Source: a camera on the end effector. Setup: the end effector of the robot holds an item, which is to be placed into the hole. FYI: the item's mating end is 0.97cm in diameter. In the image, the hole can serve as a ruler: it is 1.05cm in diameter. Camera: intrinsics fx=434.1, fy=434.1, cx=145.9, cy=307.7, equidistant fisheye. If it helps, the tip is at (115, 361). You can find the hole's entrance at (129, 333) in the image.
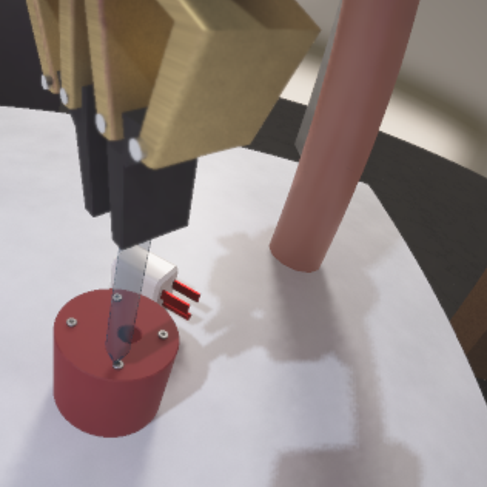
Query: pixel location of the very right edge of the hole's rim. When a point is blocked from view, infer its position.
(141, 335)

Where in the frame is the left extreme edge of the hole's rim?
(117, 331)

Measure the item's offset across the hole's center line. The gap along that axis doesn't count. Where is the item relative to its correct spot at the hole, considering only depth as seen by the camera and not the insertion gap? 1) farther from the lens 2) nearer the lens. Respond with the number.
2

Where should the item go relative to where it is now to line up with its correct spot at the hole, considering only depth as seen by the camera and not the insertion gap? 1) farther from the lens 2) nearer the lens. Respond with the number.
1

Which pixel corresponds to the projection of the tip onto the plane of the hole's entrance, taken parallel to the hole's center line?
(115, 363)

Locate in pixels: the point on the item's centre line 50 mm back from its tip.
(131, 263)

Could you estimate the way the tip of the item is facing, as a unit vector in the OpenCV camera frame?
[-0.15, 0.72, 0.68]

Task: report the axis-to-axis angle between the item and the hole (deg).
0 degrees
